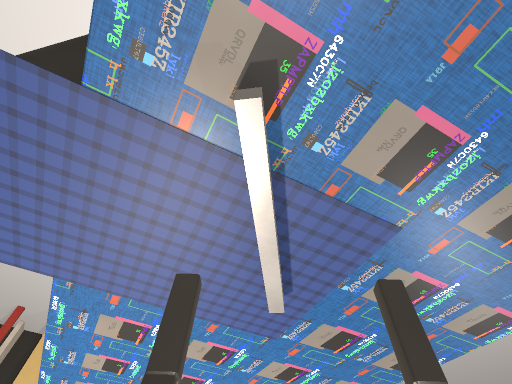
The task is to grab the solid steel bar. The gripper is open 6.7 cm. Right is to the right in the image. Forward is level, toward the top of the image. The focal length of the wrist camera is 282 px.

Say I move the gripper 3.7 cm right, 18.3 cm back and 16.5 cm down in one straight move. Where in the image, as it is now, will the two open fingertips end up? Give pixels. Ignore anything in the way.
(272, 258) and (327, 259)

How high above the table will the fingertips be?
-0.9 cm

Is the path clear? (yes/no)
no
